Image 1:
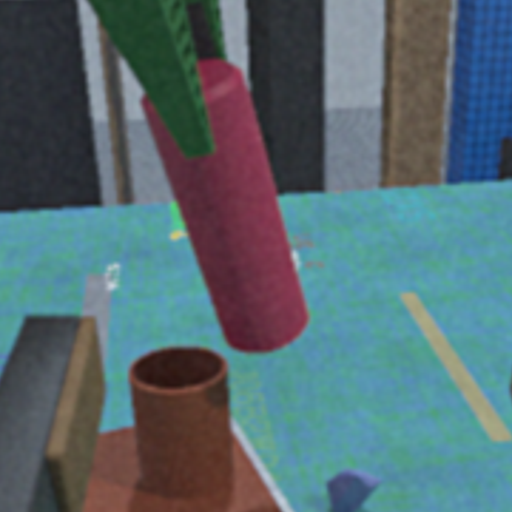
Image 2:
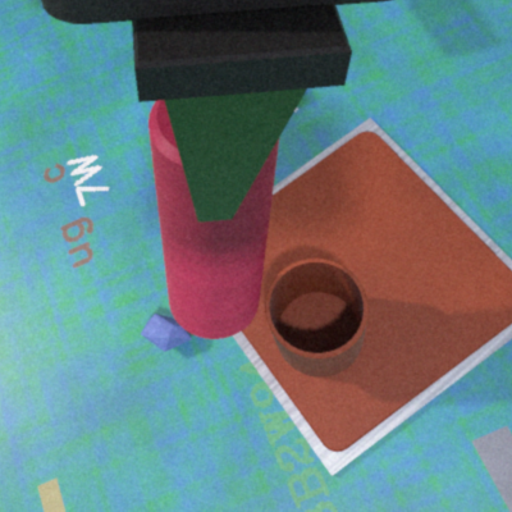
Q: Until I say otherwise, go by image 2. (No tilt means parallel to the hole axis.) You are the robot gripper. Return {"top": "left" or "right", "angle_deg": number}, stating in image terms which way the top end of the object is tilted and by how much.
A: {"top": "right", "angle_deg": 10}
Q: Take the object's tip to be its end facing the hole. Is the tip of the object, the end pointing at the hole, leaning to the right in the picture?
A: No
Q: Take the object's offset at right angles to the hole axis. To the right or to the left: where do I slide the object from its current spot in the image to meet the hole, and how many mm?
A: To the right, 32 mm
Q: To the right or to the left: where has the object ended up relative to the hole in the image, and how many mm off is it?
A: To the left, 32 mm
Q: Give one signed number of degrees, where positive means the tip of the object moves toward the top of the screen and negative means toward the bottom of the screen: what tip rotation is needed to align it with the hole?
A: 13
